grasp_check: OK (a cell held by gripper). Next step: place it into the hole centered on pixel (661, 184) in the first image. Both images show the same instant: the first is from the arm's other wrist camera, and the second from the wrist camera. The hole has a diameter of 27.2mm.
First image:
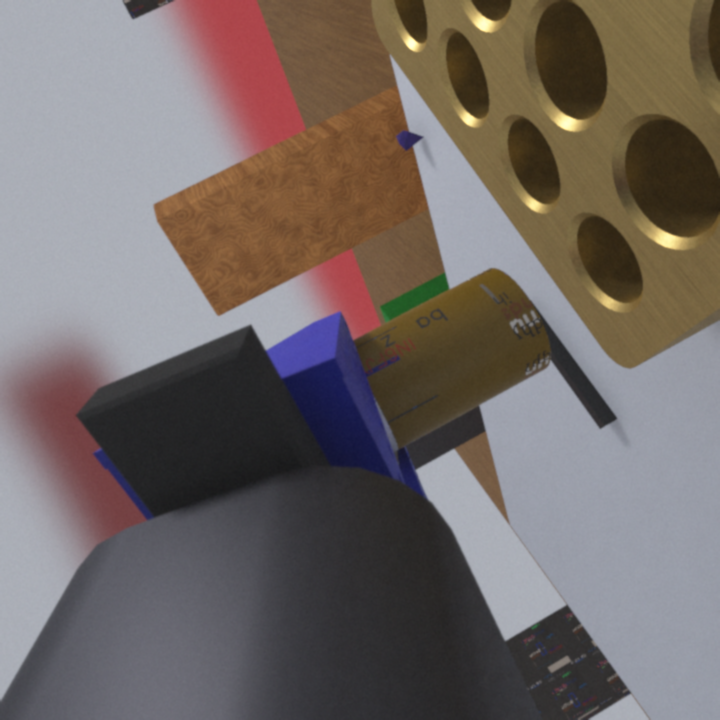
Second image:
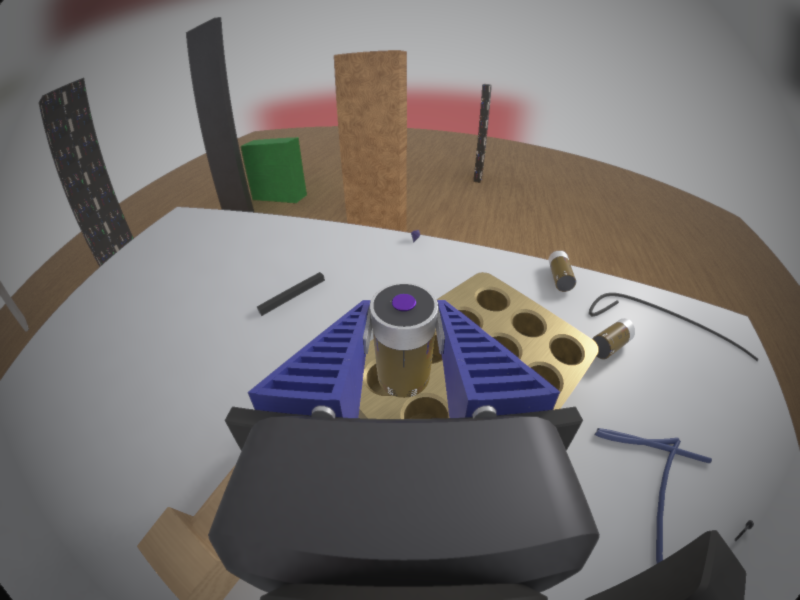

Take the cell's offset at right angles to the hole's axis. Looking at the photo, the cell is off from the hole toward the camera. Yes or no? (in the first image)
No
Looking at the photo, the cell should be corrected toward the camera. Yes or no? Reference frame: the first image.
Yes
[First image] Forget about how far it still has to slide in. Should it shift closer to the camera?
Yes
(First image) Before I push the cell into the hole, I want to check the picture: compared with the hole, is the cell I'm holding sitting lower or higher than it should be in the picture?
lower
